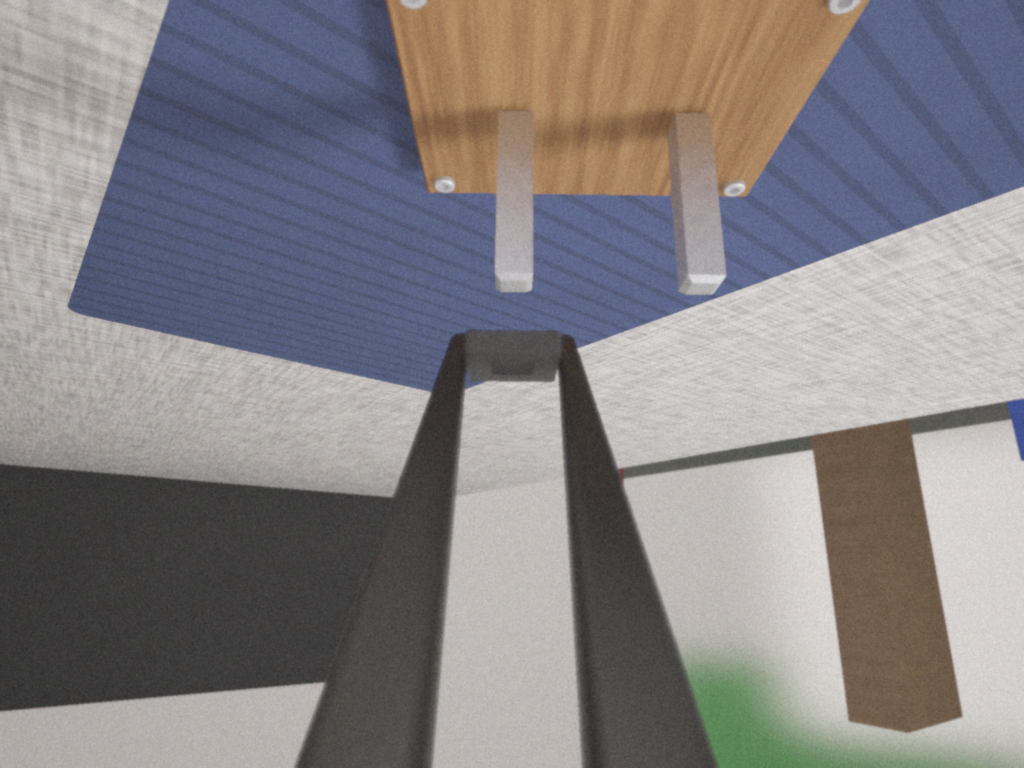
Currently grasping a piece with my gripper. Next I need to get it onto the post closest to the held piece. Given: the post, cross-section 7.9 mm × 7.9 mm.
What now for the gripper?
It's lined up and straight, so guide it straight on.

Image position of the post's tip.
(513, 286)

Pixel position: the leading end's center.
(512, 346)

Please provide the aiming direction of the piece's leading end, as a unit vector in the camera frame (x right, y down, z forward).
[0.01, -0.96, 0.29]

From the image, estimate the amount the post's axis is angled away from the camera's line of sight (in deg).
64°

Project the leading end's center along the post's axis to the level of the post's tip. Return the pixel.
(513, 286)

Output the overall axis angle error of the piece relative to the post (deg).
0°
